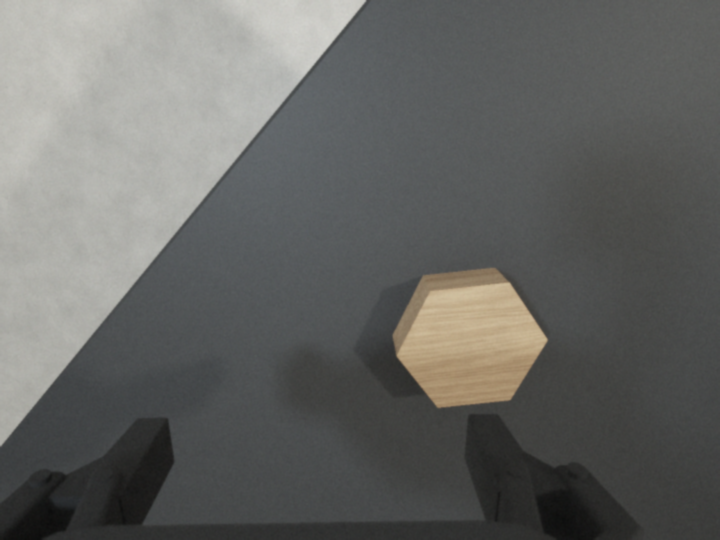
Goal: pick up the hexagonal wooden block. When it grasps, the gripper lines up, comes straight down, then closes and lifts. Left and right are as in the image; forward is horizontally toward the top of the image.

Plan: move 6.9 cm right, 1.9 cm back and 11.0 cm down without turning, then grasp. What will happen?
It's held firmly, and lifts cleanly.

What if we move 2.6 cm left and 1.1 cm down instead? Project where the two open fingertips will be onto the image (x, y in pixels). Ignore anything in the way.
(103, 419) and (379, 416)
